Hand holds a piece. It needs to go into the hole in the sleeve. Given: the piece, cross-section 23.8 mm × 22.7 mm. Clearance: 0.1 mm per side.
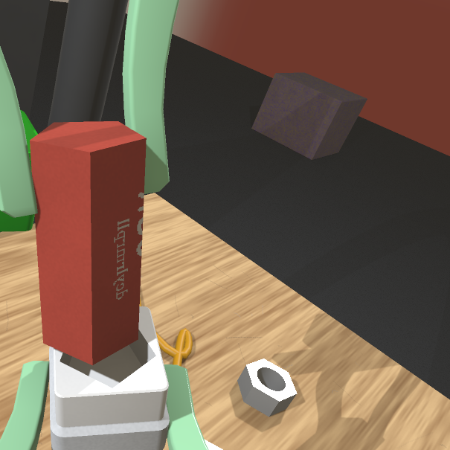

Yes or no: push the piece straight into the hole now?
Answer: No. Swing the piece's back end 9° toward the viewer, pivoting on its tip. Twist it 2° anticlockwise, as seen from its back end. Shift the piece 4 mm to the right and 3 mm toward the viewer. Then guide it straight in.
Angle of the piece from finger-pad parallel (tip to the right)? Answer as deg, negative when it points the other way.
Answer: -4
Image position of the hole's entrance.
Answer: (106, 346)
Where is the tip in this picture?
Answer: (90, 331)
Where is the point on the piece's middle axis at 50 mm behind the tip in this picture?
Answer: (87, 143)
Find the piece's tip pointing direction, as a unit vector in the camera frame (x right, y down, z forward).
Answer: [0.00, 0.90, 0.44]
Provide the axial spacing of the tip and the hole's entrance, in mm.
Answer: 2 mm
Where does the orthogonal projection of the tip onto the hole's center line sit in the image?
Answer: (106, 341)
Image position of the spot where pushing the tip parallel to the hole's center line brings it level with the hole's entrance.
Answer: (90, 336)
